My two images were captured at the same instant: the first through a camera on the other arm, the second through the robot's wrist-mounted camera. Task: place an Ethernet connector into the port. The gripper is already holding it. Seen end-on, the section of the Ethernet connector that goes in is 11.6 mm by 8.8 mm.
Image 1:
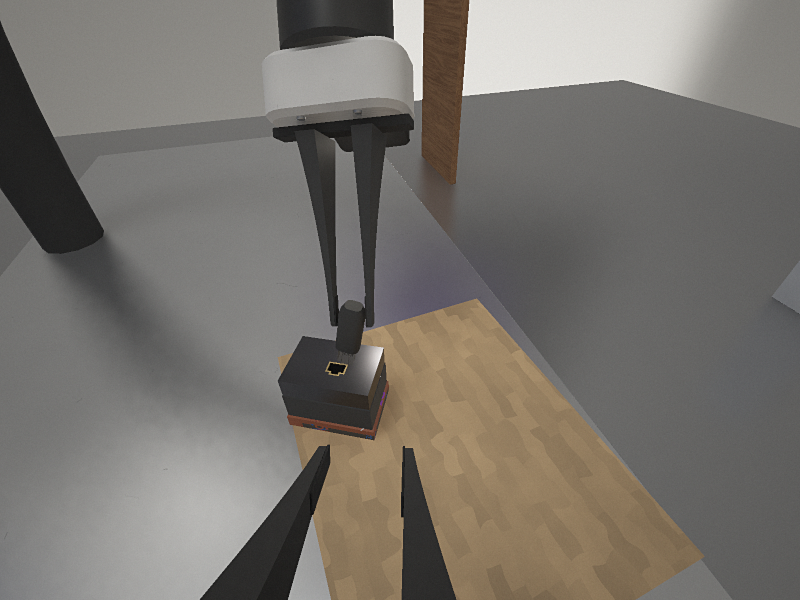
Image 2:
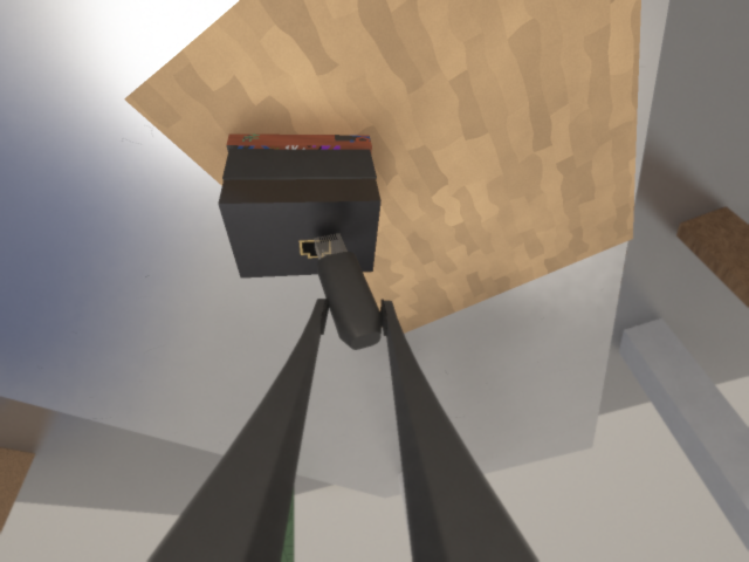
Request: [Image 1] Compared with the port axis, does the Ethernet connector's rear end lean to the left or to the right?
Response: right
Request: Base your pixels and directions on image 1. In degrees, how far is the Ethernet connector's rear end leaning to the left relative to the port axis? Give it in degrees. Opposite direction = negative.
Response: -11
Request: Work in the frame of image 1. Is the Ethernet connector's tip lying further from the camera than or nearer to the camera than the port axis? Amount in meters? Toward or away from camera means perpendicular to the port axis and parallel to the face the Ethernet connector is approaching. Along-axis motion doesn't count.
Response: 0.0036 m further
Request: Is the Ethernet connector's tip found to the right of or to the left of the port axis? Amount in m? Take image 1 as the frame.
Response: 0.0078 m right
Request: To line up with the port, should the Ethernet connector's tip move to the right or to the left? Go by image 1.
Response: left
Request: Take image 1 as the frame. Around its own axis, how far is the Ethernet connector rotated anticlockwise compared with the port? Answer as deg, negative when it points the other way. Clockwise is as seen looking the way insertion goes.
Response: 1
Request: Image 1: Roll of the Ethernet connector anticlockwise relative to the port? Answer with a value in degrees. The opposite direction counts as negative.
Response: 1
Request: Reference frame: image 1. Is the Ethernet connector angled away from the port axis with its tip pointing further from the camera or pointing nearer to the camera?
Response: further
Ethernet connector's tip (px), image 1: (346, 359)
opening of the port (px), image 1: (336, 367)
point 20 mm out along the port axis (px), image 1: (333, 349)
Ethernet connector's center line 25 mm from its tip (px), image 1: (349, 336)
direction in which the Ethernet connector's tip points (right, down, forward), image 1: [-0.18, 0.73, 0.66]
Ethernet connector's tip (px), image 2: (327, 240)
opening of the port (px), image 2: (315, 247)
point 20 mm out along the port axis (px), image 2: (316, 279)
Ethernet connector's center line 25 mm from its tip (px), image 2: (342, 281)
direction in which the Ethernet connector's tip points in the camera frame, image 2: [-0.33, -0.73, 0.60]
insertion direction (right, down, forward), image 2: [-0.14, -0.76, 0.64]
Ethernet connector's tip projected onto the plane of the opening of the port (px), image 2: (326, 236)
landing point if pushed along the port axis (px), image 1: (346, 362)
